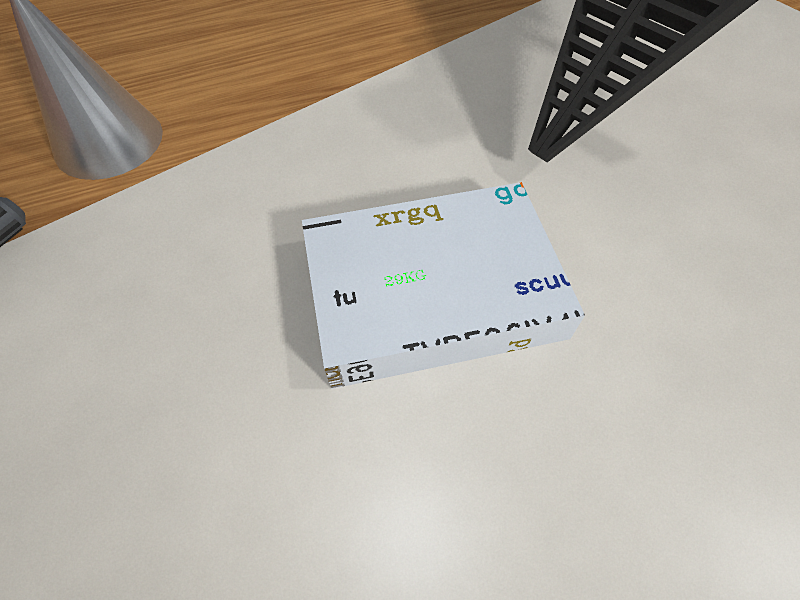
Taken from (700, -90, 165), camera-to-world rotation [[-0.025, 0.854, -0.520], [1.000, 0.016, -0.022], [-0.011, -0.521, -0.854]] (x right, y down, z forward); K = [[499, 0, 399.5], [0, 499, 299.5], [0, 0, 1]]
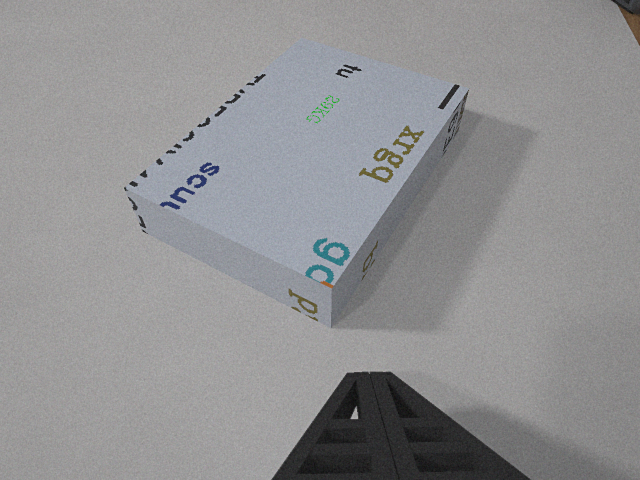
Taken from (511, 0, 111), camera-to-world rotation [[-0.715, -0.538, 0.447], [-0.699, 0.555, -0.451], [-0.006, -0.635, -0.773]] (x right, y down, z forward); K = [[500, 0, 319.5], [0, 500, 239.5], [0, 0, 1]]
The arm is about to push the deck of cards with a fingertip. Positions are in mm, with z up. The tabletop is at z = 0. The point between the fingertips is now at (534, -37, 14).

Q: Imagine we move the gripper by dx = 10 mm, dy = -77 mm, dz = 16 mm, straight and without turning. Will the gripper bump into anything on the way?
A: No.
